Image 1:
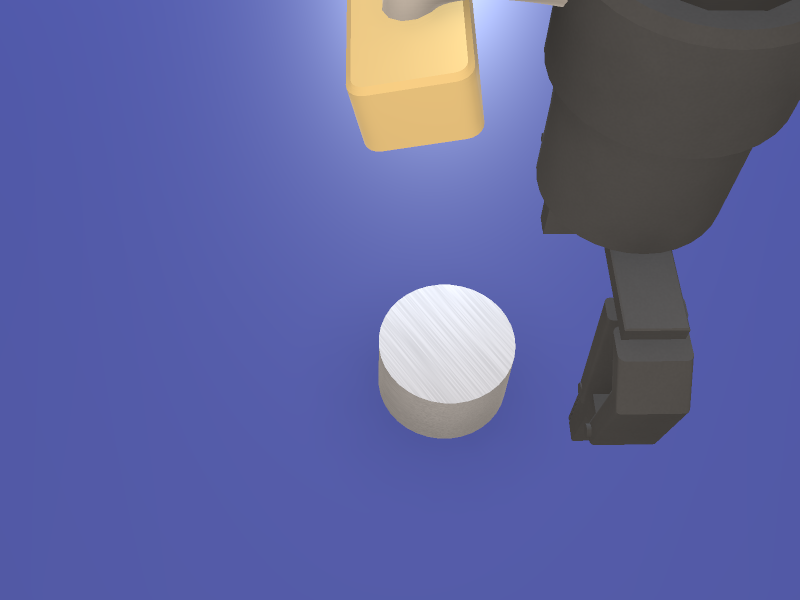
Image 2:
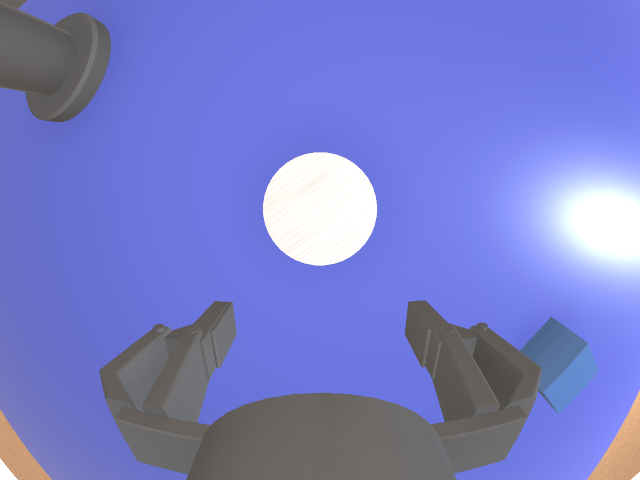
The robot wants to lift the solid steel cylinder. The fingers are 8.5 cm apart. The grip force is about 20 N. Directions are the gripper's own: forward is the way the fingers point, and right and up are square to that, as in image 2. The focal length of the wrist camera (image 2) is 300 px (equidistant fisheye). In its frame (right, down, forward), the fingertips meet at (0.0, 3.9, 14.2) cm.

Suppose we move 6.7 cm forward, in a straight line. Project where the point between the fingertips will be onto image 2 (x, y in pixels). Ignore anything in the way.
(320, 276)

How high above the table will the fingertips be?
-1.6 cm

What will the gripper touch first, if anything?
The table

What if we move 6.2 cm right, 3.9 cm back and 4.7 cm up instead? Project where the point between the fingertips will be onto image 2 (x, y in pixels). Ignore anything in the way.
(495, 243)

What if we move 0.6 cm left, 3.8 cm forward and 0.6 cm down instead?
(310, 300)

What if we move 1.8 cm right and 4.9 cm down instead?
(353, 394)

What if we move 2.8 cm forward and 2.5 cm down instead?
(320, 335)

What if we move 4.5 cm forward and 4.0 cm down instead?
(320, 341)

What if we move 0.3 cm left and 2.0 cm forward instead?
(314, 304)

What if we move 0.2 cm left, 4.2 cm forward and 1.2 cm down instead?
(317, 306)

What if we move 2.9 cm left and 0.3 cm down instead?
(261, 325)
